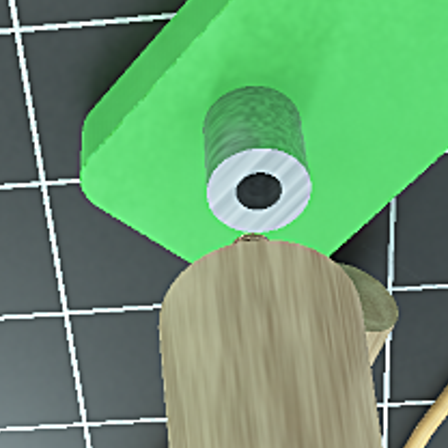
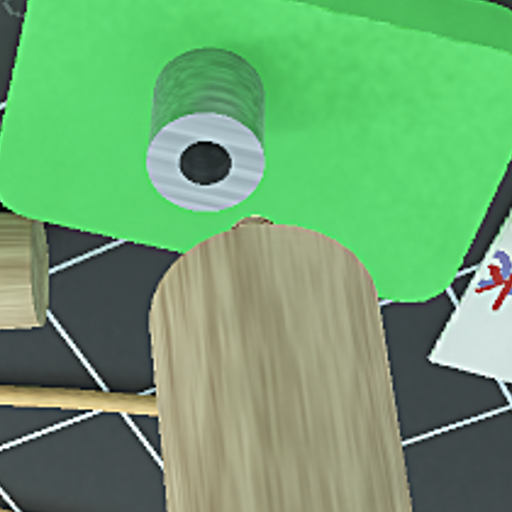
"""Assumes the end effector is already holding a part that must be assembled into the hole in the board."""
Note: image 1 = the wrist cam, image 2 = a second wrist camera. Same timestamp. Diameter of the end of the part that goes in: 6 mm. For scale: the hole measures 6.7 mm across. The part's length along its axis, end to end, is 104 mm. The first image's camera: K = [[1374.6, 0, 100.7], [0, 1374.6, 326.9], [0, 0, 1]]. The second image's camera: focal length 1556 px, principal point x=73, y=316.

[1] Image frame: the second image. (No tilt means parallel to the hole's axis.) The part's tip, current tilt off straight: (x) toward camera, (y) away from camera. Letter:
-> y
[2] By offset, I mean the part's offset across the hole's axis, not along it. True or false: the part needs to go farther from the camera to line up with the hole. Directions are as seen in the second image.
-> True
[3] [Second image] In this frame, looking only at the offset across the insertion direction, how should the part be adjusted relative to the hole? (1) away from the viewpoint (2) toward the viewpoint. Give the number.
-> 1
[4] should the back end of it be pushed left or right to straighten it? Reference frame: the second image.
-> left
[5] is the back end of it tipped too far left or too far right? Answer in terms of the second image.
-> right
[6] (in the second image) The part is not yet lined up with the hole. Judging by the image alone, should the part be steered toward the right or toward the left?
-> Toward the left
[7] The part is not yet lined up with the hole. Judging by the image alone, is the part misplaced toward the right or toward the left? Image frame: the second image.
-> Toward the right
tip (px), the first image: x=251, y=251
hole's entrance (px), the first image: x=258, y=191
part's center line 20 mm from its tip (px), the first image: x=262, y=347
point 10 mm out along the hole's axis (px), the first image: x=263, y=234
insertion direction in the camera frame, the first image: [0.02, -0.67, 0.74]
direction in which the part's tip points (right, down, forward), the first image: [0.02, -0.61, 0.80]
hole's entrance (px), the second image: x=205, y=163
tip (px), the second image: x=253, y=236
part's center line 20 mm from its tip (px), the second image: x=267, y=346
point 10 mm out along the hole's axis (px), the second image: x=203, y=208
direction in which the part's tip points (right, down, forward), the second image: [0.02, -0.61, 0.80]
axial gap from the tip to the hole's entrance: 23.5 mm
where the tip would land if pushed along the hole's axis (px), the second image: x=254, y=125
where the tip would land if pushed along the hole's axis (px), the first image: x=241, y=146
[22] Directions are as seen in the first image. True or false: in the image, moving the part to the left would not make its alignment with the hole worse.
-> False
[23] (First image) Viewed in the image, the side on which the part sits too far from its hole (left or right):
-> Left
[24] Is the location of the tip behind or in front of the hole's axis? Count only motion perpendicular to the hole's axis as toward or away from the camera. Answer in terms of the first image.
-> in front
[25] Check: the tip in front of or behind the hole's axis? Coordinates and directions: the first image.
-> in front
